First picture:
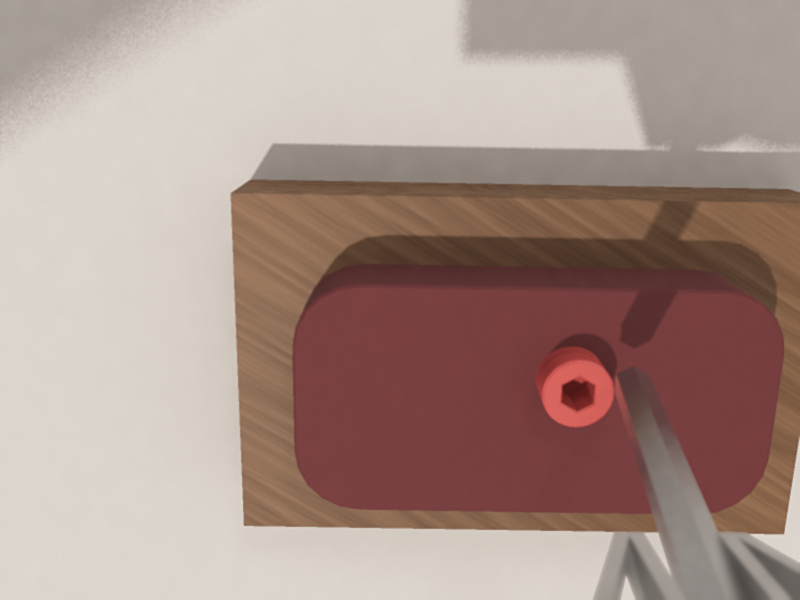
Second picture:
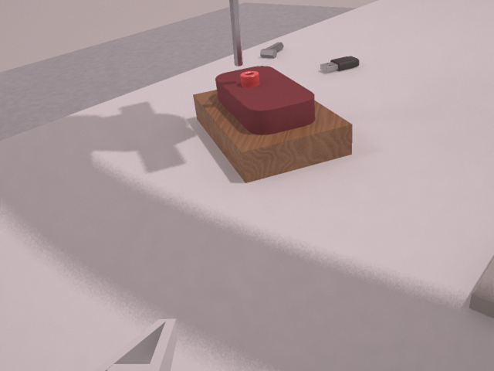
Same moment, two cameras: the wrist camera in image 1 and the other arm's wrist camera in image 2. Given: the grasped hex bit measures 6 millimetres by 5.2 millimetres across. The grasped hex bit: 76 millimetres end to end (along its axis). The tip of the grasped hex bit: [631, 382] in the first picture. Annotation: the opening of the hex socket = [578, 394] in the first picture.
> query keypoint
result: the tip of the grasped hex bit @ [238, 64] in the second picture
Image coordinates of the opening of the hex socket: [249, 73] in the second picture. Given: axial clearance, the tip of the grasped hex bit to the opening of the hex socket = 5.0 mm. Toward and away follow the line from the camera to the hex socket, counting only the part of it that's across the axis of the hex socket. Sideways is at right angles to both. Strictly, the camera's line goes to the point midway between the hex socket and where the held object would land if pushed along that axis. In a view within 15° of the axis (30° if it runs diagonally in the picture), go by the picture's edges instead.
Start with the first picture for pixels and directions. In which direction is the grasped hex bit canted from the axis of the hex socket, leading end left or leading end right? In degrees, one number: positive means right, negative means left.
6

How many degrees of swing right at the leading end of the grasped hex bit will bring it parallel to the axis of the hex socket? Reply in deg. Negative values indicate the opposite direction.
-6

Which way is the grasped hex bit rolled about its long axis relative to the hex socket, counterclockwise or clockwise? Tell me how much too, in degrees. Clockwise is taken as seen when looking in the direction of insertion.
Counterclockwise, 1°

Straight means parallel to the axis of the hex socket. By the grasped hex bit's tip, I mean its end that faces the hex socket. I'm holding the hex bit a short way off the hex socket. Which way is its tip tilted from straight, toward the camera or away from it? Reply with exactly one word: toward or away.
away

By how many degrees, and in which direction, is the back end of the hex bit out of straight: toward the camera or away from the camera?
4°, toward the camera

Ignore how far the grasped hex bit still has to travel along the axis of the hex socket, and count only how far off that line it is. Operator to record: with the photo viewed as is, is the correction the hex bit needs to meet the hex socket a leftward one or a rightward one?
Leftward
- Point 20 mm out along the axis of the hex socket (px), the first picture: [606, 447]
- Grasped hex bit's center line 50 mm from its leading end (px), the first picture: [696, 557]
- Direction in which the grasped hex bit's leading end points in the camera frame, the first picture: [0.13, -0.26, 0.96]
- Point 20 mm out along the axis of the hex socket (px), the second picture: [246, 42]
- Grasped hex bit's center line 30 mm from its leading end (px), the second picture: [235, 18]
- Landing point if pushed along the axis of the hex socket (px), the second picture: [239, 72]
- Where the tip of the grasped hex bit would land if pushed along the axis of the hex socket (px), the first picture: [623, 371]

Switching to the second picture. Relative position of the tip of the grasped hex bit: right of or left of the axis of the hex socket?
Left

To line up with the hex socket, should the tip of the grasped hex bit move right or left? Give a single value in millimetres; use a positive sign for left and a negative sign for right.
-6.3
